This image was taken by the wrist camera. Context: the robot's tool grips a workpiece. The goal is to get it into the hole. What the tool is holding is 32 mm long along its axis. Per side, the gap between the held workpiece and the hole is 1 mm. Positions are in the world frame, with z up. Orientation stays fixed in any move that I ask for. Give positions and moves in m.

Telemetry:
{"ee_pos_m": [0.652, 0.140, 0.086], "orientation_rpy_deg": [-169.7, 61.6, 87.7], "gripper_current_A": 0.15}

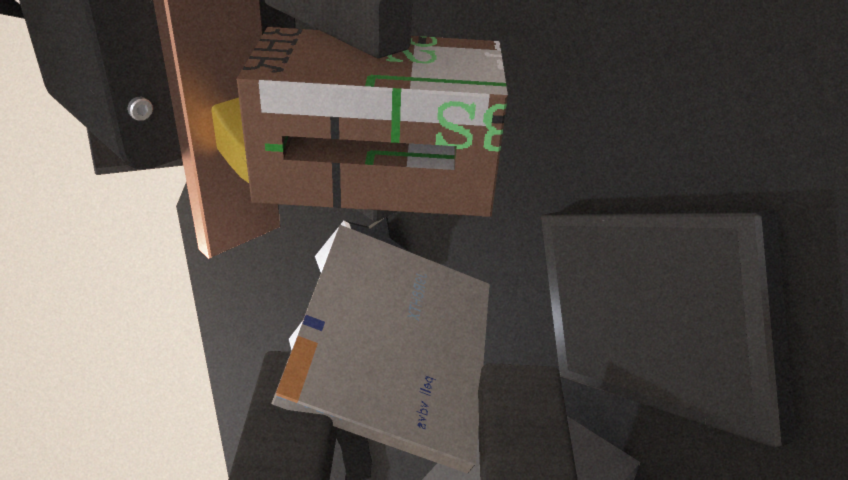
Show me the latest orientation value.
[-169.7, 61.6, 87.7]
